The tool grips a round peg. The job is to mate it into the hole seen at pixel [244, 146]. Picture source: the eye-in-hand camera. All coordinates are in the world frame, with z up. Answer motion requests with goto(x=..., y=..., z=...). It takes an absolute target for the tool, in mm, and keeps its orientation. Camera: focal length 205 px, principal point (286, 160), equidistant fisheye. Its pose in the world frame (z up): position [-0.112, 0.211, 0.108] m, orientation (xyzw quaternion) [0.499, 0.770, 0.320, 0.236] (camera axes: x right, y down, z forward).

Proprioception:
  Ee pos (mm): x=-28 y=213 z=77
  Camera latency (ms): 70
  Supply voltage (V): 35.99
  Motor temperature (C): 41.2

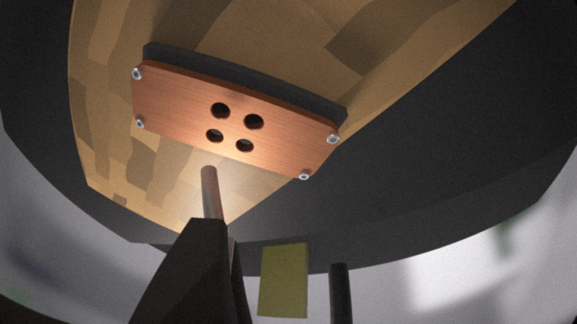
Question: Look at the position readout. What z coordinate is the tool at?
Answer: 77
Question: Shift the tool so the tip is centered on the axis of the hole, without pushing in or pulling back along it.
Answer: goto(x=-35, y=228, z=77)
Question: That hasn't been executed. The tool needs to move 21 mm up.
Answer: goto(x=-28, y=213, z=98)
